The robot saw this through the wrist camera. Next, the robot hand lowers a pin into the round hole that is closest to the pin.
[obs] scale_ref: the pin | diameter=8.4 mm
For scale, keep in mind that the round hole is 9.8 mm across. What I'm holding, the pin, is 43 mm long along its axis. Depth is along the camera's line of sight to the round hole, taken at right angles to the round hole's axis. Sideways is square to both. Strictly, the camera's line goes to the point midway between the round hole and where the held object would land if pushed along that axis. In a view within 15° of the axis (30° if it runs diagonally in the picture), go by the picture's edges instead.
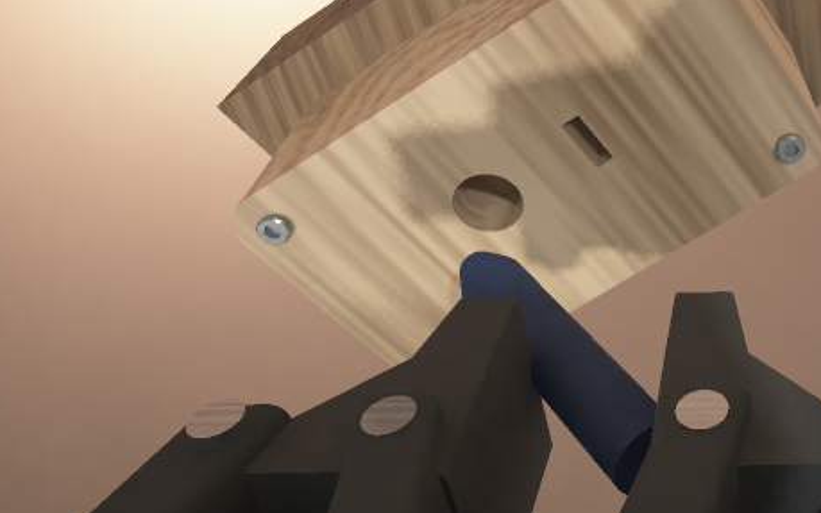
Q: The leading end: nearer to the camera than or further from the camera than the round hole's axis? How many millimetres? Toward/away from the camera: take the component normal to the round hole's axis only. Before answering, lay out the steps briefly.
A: Leading end at (477, 267), round hole at (488, 203)
Gap along the axis ≈ 11.8 mm
Pushed straight in, it lands at (490, 219)
Its miss has a component of 14.8 px further from the camera
Scale that way ≈ 5.84 px/mm
Offset = 14.8 / 5.84 = 2.5 mm
=> 2.5 mm further
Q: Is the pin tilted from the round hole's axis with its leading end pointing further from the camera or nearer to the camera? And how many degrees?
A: 13 degrees further
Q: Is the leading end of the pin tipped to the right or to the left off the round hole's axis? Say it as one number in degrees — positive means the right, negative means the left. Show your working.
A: Leading end at (477, 267)
30 mm back along its center line: (588, 389)
If it were straight, that would be at (433, 439)
The difference has a component of 138.8 px to the right
At about 9.6 px/mm, that's 138.8 / 9.6 = 14.5 mm
Its rear end leans asin(14.5 / 30) = 29° that way, so its leading end points to the left
=> -29
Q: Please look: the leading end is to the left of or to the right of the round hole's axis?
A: right
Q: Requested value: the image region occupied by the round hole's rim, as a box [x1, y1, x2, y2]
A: [452, 174, 523, 231]
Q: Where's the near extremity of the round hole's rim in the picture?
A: (495, 175)
